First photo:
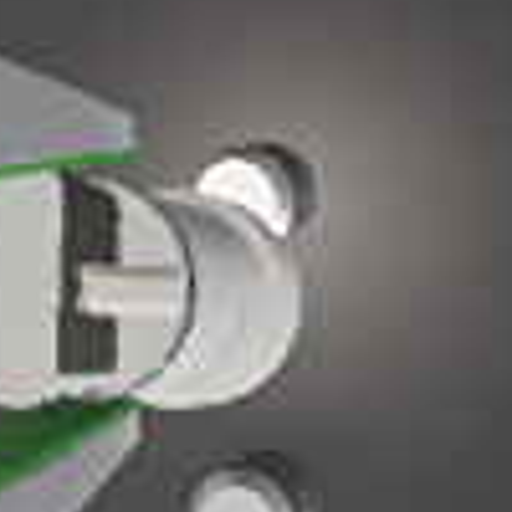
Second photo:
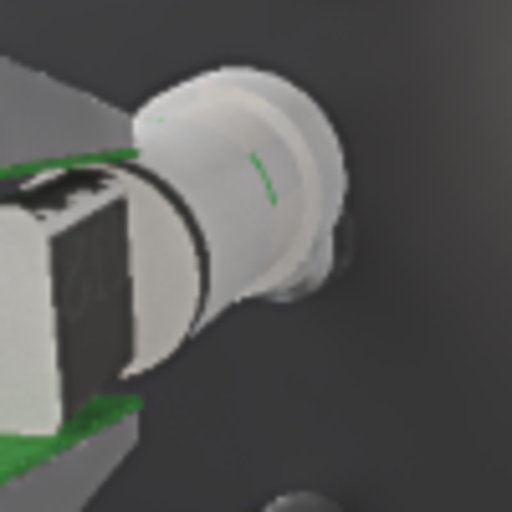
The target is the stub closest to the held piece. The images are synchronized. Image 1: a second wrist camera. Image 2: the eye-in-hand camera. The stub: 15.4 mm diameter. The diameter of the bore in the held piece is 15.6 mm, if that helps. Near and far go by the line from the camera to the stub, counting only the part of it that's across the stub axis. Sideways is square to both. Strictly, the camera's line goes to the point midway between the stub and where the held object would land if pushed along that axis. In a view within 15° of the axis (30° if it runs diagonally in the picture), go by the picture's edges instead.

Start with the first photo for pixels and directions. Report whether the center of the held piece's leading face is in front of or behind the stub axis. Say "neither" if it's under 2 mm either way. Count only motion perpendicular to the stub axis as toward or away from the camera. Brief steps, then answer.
The first photo: leading end at (198, 299), stub at (234, 202)
The second photo: leading end at (243, 173), stub at (276, 248)
Let g be the gap along the axis, d the offset away from the first photo's camera, and s the offset downward in the first photo
s ≈ 10.7 mm
In the first photo it looks 8.0 mm out along the axis: 0.29 g + 0.95 d - 0.07 s = 8.0
In the second photo it looks 0.4 mm out along the axis: 0.28 g - 0.96 d - 0.04 s = 0.4
Solving: g = 16.9 mm, d = 4.1 mm
Answer: Behind
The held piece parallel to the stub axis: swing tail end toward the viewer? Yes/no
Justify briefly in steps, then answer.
Leading end at (198, 299)
50 mm back along its center line: (75, 289)
If it were straight, that would be at (53, 361)
The difference has a component of 42.9 px toward the viewer
At about 8.87 px/mm, that's 42.9 / 8.87 = 4.8 mm
Its tail end leans asin(4.8 / 50) = 6° that way, so its leading end points away from the viewer
Answer: No
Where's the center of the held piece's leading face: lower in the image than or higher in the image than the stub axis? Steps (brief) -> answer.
Leading end at (198, 299), stub at (234, 202)
Gap along the axis ≈ 16.9 mm
Pushed straight on, it lands at (234, 283)
Its miss has a component of 76.9 px toward the bottom of the picture
Scale that way ≈ 7.17 px/mm
Offset = 76.9 / 7.17 = 10.7 mm
Answer: Lower
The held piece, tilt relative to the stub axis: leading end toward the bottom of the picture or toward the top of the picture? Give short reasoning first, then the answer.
Leading end at (198, 299)
50 mm back along its center line: (75, 289)
If it were straight, that would be at (53, 361)
The difference has a component of 60.7 px toward the top of the picture
At about 9.69 px/mm, that's 60.7 / 9.69 = 6.3 mm
Its tail end leans asin(6.3 / 50) = 7° that way, so its leading end points toward the bottom of the picture
Answer: Down
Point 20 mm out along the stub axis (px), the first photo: (190, 214)
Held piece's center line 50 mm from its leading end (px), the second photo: (88, 275)
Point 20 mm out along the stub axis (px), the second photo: (236, 264)
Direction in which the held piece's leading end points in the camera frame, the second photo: [0.31, -0.15, 0.94]
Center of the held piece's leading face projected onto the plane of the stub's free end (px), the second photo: (276, 166)
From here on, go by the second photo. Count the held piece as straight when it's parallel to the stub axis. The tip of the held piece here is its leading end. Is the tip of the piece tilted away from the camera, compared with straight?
No
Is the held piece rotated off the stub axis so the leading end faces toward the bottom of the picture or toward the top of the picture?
Up
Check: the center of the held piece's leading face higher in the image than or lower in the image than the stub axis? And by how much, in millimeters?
Higher, 10.9 mm
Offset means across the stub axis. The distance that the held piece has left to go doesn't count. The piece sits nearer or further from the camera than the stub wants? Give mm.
Nearer, 3.5 mm.
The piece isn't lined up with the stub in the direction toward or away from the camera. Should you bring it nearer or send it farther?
Farther
